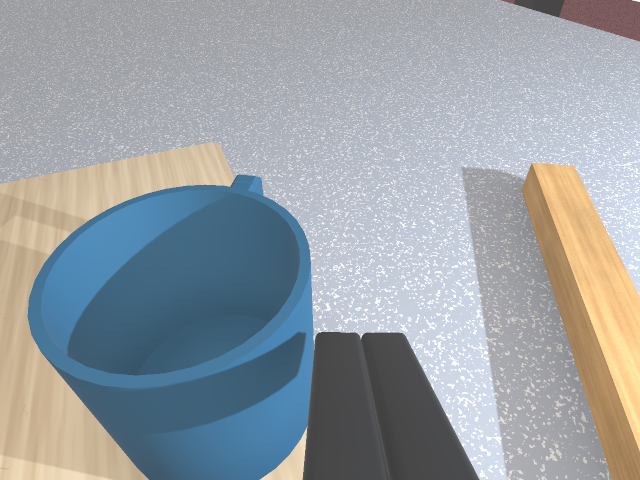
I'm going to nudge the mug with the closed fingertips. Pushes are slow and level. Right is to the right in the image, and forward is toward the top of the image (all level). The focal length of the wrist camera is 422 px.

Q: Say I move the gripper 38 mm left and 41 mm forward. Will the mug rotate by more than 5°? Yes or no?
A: Yes

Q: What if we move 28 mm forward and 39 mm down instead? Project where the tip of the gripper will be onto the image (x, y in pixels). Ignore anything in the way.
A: (350, 346)

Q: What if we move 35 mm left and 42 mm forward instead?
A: (262, 258)

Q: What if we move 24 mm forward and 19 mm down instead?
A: (353, 327)

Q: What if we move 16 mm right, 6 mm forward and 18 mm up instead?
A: (417, 302)

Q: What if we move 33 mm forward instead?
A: (354, 274)

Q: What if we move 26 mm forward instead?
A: (355, 290)

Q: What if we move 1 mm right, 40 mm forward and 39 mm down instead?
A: (351, 323)

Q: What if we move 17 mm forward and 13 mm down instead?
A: (355, 332)
